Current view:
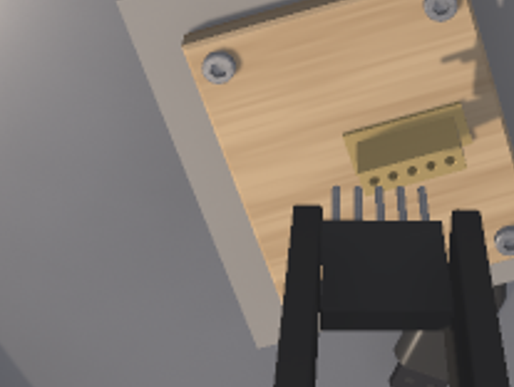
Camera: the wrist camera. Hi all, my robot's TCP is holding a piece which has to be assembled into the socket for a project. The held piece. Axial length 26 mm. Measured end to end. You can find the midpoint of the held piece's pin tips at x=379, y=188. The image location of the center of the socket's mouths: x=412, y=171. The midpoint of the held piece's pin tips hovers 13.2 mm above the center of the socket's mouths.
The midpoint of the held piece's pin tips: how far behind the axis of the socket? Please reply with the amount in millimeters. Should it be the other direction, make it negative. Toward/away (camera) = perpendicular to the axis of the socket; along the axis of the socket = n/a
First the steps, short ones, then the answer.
Tip at x=379, y=188, socket at x=412, y=171
Gap along the axis ≈ 13.2 mm
Pushed straight in, it lands at x=374, y=142
Its miss has a component of 32.9 px toward the viewer
Scale that way ≈ 4.87 px/mm
Offset = 32.9 / 4.87 = 6.8 mm
So: -6.8
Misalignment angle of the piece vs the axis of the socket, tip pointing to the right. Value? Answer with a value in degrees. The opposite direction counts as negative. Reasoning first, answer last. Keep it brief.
Tip at x=379, y=188
20 mm back along its center line: x=384, y=288
If it were straight, that would be at x=386, y=274
The difference has a component of 3.5 px to the left
At about 6.94 px/mm, that's 3.5 / 6.94 = 0.5 mm
Its back end leans asin(0.5 / 20) = 1° that way, so its tip points to the right
So: 1
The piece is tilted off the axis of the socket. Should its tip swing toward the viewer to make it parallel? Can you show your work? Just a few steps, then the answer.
If it were straight, the piece would be seen about 36° from end-on
It's seen about 43° from end-on
Its back end leans 43 - 36 = 7° away from the viewer, so its tip points toward the viewer
So: no
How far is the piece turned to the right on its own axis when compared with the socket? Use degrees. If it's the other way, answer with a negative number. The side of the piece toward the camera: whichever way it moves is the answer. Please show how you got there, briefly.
Across its tip, its midline runs from x=332, y=188 to x=425, y=189
Matched to the socket, that would run from x=334, y=199 to x=424, y=178
So it's rolled about 18° to the right
So: 18
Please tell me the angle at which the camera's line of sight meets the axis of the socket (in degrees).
35 degrees
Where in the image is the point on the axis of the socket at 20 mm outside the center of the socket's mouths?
x=423, y=246
